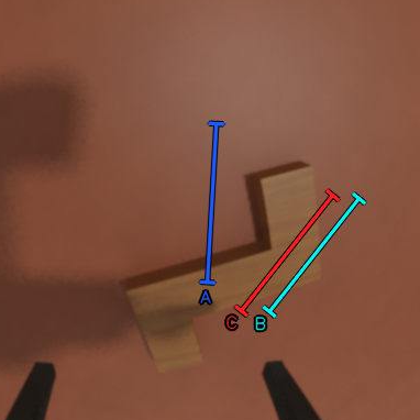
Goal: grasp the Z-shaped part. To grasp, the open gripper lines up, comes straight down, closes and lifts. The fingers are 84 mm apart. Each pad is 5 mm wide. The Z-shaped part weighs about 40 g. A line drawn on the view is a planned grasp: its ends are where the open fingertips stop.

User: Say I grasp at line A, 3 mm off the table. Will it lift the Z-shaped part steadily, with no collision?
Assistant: No
